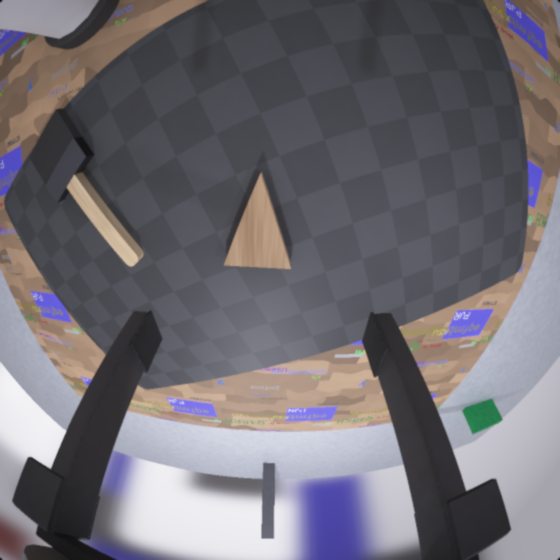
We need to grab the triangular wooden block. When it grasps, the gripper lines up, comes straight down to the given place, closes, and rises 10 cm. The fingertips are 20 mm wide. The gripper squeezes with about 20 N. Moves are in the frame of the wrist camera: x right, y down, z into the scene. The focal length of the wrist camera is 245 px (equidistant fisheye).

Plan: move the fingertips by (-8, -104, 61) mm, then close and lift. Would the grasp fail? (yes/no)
no

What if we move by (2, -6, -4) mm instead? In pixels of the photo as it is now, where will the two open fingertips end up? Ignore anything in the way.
(156, 314) and (372, 315)

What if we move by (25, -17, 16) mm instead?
(209, 291) and (396, 290)

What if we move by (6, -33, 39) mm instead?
(192, 265) and (355, 265)

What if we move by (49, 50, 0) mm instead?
(251, 417) and (431, 400)

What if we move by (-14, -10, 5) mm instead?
(140, 303) and (337, 306)

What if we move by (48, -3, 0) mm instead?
(246, 321) and (441, 315)

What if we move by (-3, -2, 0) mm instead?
(153, 321) and (360, 324)

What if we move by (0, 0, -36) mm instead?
(118, 339) and (397, 344)
